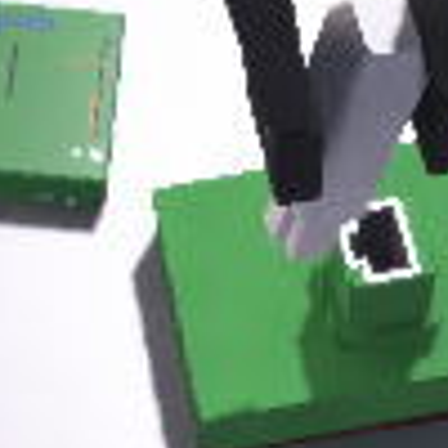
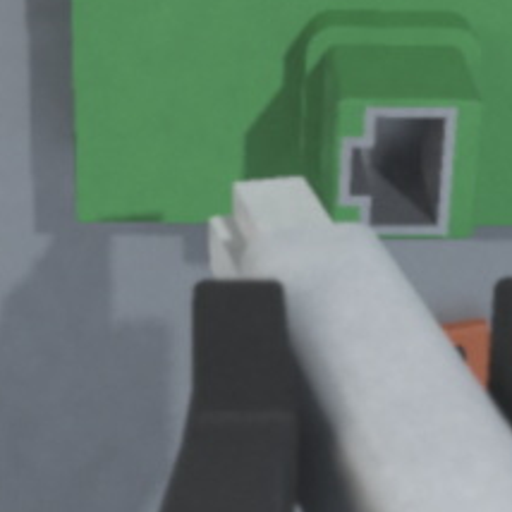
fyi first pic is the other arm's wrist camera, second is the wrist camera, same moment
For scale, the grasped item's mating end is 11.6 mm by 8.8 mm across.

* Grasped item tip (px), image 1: (300, 227)
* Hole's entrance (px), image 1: (382, 240)
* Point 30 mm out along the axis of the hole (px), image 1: (392, 151)
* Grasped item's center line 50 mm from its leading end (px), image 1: (374, 49)
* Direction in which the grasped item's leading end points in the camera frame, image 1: [-0.13, 0.63, 0.77]
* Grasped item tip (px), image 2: (266, 235)
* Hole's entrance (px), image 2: (407, 172)
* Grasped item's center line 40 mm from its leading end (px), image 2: (397, 467)
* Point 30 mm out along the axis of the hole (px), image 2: (446, 318)
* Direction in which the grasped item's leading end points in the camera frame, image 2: [-0.25, -0.39, 0.89]
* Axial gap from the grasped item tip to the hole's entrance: 12.3 mm
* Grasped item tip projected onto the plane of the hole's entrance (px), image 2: (262, 180)
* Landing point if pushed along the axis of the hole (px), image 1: (299, 261)
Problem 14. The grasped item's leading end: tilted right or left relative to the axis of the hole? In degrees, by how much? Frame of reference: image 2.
Left, 11.6°
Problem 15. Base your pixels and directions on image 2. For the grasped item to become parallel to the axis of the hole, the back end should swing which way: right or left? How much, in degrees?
Left, 11.6°
